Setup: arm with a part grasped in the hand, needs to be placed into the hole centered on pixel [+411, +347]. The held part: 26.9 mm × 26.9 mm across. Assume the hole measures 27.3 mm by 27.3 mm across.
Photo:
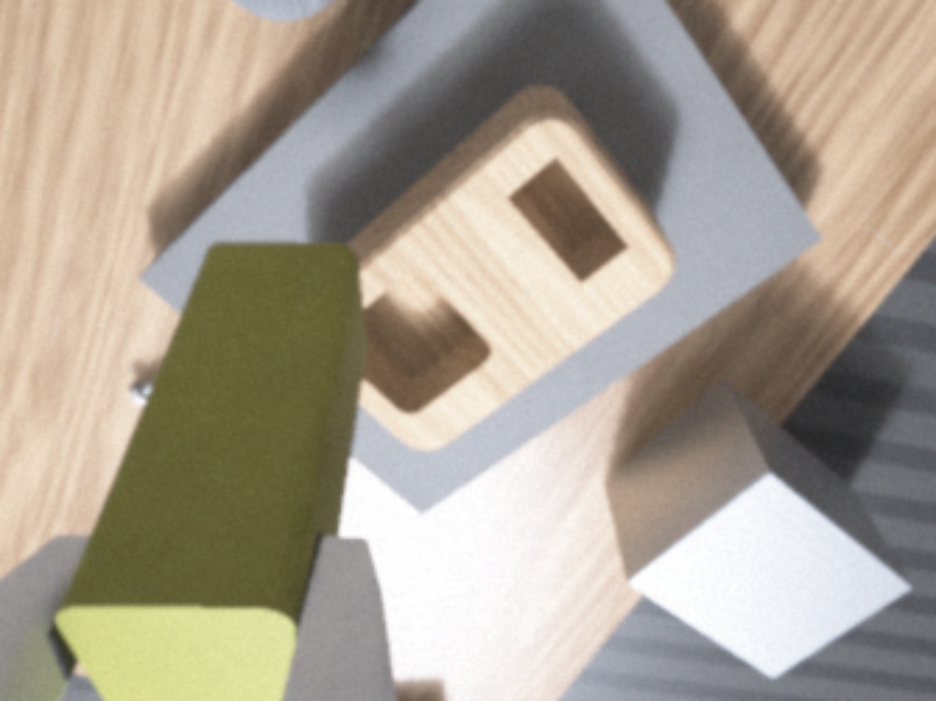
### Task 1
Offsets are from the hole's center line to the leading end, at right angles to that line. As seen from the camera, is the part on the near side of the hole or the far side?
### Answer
near
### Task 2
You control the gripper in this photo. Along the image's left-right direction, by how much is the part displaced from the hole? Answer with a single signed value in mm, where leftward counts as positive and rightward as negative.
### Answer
+25 mm
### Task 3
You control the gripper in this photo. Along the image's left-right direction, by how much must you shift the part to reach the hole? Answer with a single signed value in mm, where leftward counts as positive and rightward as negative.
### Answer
-25 mm
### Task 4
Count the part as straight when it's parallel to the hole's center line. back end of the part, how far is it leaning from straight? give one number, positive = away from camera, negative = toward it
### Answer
+11°
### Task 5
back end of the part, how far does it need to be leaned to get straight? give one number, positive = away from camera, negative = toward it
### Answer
-11°
